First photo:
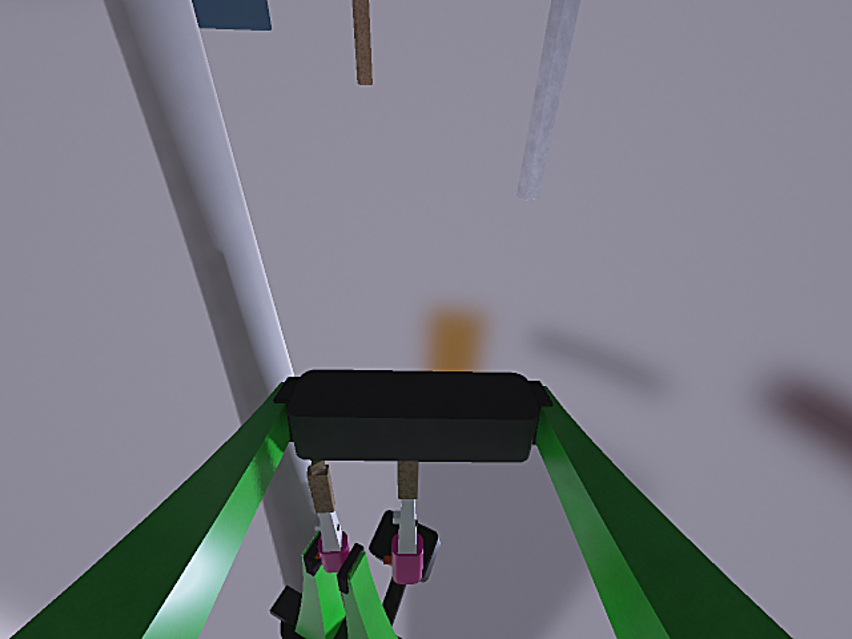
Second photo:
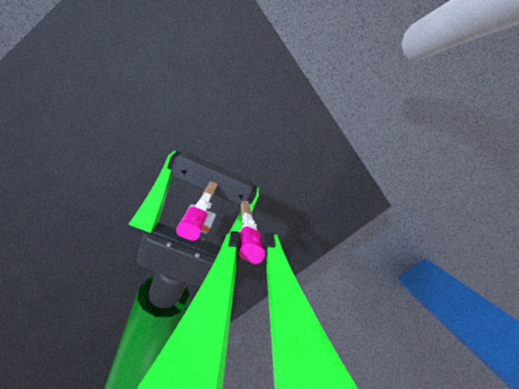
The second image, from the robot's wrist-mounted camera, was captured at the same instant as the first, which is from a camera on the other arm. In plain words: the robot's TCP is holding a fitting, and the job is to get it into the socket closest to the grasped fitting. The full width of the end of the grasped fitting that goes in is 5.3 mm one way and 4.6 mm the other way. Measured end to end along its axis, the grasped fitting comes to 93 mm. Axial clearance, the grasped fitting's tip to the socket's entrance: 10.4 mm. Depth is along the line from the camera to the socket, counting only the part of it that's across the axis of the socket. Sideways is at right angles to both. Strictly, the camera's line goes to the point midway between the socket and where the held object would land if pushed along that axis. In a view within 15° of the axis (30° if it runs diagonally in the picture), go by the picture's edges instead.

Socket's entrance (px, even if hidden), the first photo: [325, 440]
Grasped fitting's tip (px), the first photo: [315, 460]
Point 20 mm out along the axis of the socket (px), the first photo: [330, 477]
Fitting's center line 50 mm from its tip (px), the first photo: [328, 522]
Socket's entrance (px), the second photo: [241, 196]
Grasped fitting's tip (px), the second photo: [245, 202]
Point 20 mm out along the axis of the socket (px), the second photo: [239, 205]
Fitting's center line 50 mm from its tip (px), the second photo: [248, 223]
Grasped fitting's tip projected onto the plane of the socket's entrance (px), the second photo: [245, 198]
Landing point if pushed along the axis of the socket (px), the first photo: [312, 440]
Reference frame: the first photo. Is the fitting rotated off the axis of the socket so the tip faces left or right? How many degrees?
Left, 1.0°
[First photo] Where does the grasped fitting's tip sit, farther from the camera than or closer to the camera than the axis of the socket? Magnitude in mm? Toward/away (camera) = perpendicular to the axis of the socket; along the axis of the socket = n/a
Farther, 2 mm
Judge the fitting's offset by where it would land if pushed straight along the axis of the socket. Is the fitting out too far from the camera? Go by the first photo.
Yes
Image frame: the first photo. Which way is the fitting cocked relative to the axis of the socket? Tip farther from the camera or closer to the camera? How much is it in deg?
Closer, 7.9°
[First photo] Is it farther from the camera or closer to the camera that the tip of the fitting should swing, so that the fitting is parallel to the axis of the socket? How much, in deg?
Farther, 7.9°
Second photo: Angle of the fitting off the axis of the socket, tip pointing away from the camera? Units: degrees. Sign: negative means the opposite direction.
7.0
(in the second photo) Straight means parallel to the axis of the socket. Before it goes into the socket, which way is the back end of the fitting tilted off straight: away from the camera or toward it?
The back end is tilted 7.0° toward the camera.
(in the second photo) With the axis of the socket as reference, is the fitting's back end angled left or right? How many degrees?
Right, 4.0°
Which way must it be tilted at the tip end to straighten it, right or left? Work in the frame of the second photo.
right
